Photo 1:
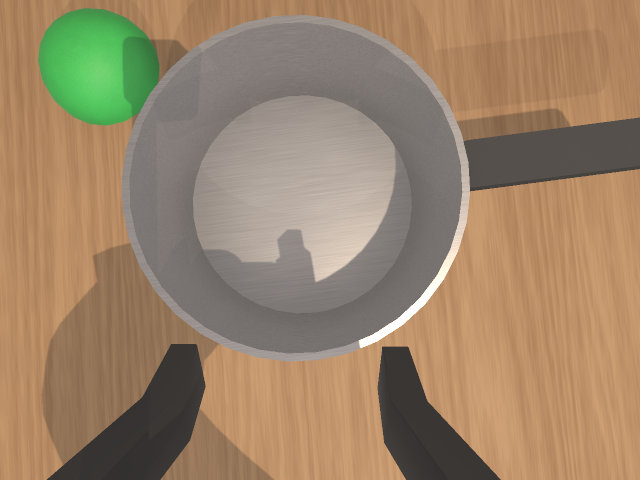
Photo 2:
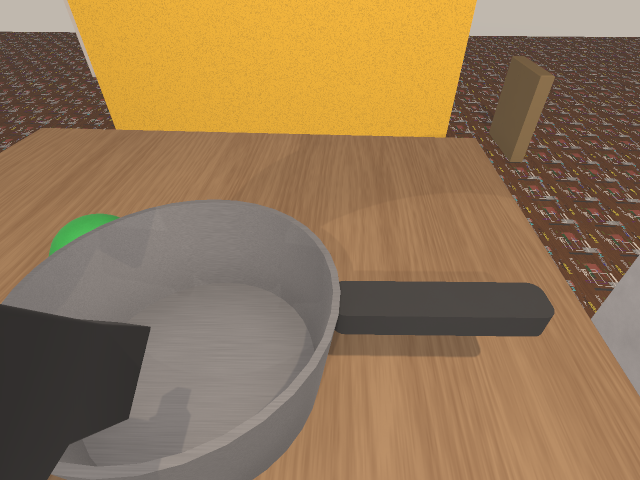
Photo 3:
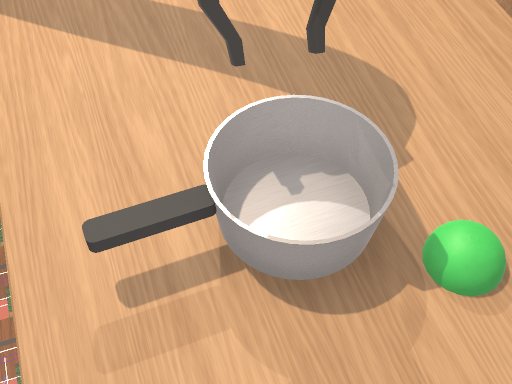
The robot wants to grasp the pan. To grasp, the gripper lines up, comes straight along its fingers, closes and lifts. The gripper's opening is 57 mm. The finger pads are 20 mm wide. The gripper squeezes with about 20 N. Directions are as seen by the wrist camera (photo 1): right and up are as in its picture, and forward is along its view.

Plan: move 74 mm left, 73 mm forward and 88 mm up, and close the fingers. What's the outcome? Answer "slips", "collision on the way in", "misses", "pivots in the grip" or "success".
pivots in the grip

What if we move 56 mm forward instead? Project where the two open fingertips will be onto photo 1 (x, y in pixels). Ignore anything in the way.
[236, 329] and [362, 331]

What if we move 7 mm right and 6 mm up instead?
[223, 347] and [401, 349]

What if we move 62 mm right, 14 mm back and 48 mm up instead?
[402, 213] and [601, 215]

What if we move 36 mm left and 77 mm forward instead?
[172, 321] and [286, 322]

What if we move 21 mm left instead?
[137, 366] and [315, 368]

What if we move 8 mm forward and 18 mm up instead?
[208, 305] and [376, 307]

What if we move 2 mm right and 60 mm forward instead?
[242, 328] and [366, 329]
